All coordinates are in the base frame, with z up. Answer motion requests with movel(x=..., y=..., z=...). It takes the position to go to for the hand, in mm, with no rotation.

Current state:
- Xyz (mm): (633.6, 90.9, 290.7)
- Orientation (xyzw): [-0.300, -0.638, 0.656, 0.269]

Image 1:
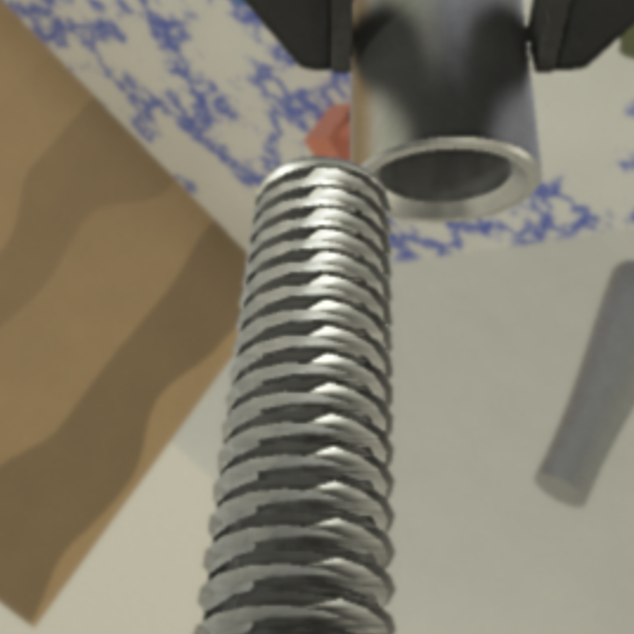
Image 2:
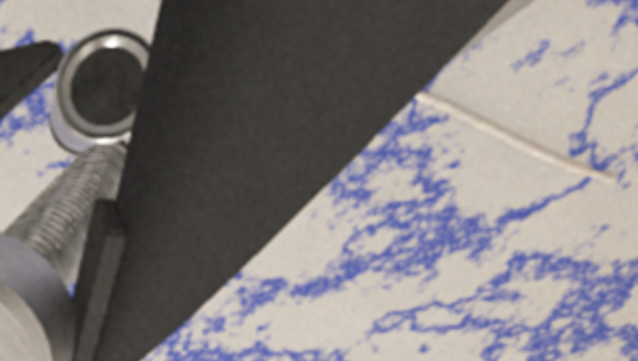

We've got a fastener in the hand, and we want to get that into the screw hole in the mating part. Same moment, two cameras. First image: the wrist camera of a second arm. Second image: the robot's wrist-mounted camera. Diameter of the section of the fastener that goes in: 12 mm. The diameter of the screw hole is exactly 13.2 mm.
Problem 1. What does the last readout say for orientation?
[-0.300, -0.638, 0.656, 0.269]

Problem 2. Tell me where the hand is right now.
(633.6, 90.9, 290.7)
